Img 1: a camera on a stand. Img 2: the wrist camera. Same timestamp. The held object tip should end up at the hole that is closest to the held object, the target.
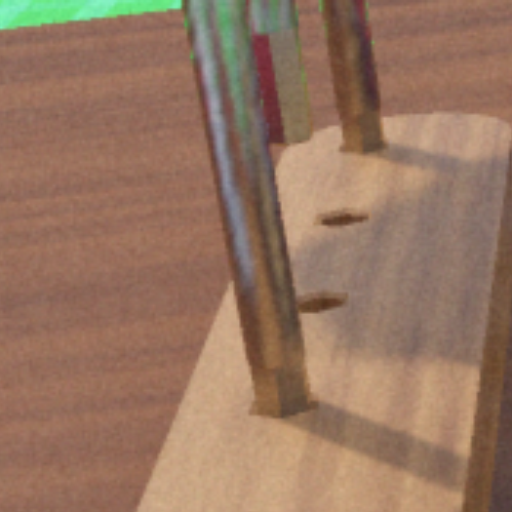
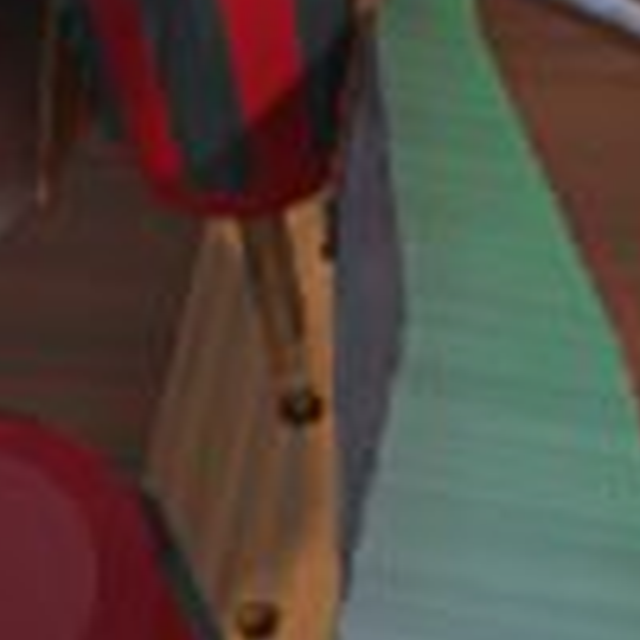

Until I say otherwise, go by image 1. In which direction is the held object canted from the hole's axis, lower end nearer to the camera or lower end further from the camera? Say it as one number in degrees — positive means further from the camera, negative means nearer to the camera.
0
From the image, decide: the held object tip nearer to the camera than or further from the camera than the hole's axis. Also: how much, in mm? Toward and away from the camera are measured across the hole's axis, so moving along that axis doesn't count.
0.0 mm
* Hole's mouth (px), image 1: (316, 301)
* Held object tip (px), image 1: (289, 139)
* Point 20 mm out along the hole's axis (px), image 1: (280, 85)
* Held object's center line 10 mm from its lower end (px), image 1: (271, 26)
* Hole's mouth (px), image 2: (301, 405)
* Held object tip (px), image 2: (291, 359)
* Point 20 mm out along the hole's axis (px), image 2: (288, 343)
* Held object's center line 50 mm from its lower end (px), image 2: (248, 152)
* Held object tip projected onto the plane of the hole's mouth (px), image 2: (301, 405)
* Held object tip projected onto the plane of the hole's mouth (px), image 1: (316, 301)
